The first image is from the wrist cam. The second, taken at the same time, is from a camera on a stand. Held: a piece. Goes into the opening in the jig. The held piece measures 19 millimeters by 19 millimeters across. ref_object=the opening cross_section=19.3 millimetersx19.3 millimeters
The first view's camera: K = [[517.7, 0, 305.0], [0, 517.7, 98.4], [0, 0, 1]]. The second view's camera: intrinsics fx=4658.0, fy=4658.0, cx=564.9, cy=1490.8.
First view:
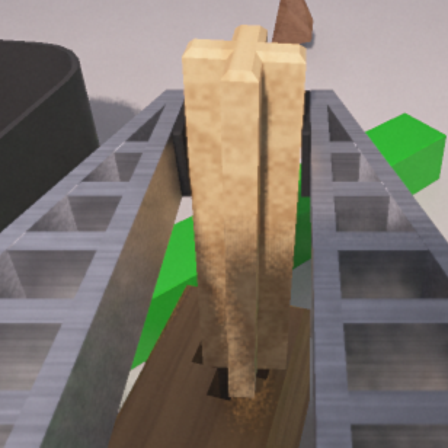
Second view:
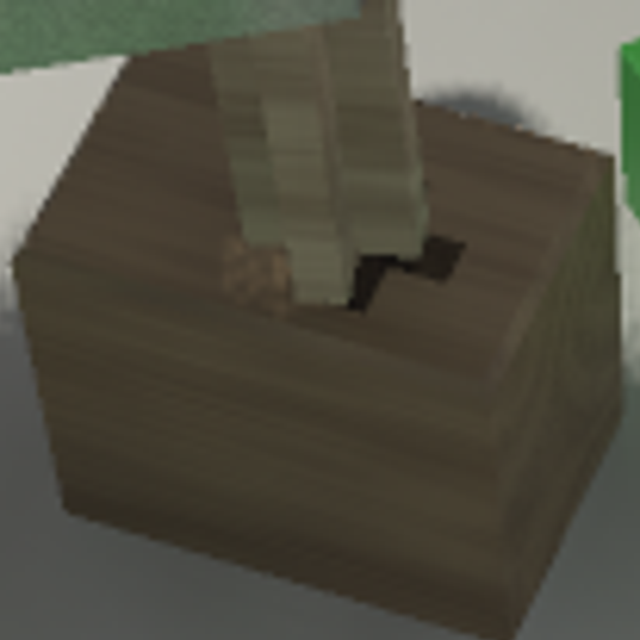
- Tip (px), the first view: x=245, y=359
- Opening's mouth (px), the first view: x=232, y=359
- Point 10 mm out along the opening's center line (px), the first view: x=229, y=333
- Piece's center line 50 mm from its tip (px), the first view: x=245, y=198
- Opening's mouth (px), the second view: x=374, y=240
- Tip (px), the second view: x=337, y=236
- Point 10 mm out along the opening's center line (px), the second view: x=367, y=176
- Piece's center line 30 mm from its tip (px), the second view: x=307, y=48
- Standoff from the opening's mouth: 5 mm
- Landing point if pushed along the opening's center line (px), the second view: x=341, y=265
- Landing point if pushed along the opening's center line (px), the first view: x=246, y=371
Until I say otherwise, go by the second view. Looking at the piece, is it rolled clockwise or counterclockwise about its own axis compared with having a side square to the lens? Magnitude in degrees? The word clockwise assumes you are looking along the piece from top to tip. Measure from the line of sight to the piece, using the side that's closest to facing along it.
Clockwise, 16.9°
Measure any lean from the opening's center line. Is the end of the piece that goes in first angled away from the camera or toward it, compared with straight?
away
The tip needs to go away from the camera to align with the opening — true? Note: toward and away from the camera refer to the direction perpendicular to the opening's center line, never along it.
Yes
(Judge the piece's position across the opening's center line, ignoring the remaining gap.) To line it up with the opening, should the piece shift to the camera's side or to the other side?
the other side
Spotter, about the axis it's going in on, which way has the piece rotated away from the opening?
Counterclockwise
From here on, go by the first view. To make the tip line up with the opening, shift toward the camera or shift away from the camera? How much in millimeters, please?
Away, 4 mm
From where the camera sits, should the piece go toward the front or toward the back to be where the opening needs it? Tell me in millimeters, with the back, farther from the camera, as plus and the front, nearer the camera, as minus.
+4 mm
